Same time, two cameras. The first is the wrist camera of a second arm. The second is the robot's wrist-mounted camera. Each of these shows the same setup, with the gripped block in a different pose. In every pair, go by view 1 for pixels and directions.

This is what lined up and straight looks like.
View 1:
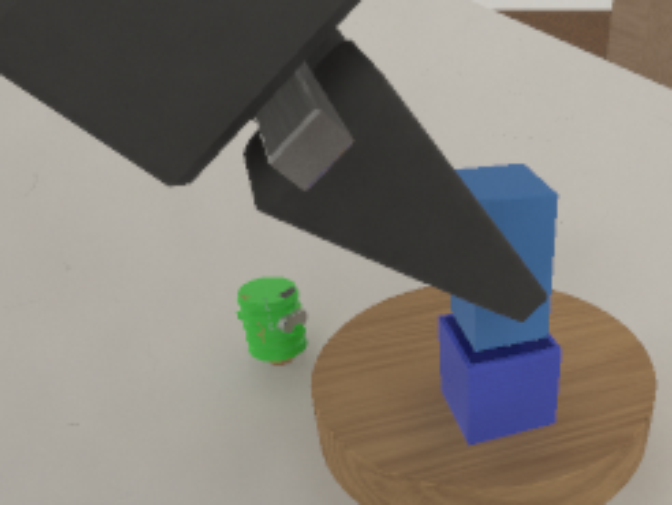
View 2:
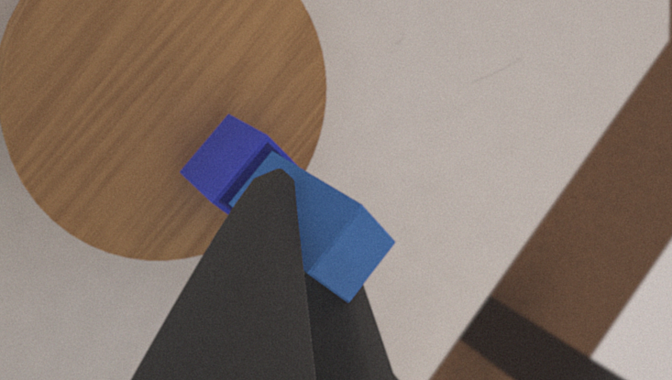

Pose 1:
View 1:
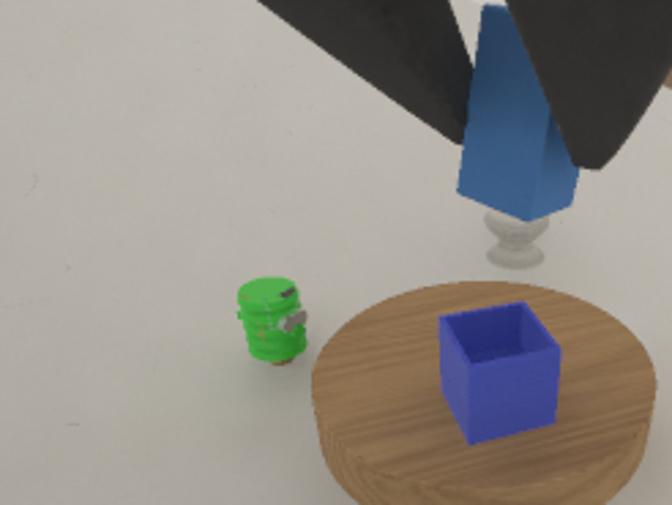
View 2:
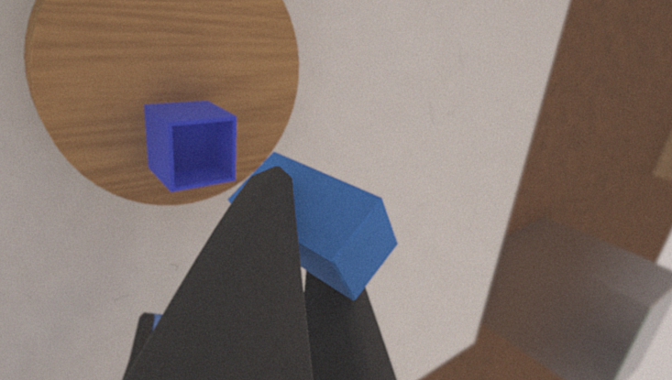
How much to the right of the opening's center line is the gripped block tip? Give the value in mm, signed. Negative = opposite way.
+3.2

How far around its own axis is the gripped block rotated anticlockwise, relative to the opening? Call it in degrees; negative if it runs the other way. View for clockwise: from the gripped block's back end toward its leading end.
+34.5

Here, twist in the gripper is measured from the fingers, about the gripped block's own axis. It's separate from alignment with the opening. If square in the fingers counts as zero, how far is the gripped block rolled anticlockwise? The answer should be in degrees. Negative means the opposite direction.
-11.2
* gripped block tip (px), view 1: (515, 201)
